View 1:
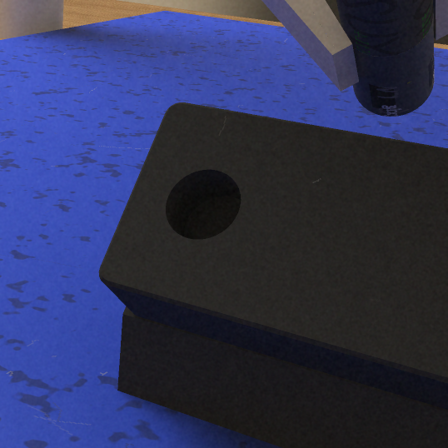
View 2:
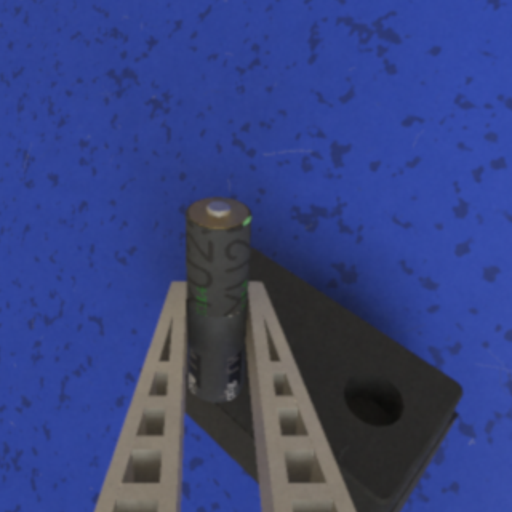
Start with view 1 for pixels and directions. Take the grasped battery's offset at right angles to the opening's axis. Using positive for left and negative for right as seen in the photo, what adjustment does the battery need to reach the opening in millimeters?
+41.7 mm
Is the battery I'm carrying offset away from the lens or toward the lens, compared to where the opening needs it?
It's offset away from the lens.
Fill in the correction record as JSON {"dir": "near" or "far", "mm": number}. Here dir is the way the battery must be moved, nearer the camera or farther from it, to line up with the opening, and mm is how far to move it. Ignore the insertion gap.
{"dir": "near", "mm": 3.3}
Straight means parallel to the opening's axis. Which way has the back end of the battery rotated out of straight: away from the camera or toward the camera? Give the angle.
Toward the camera, 10°
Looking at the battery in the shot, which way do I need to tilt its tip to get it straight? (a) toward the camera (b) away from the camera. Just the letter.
a
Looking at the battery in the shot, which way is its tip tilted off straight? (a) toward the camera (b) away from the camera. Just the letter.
b
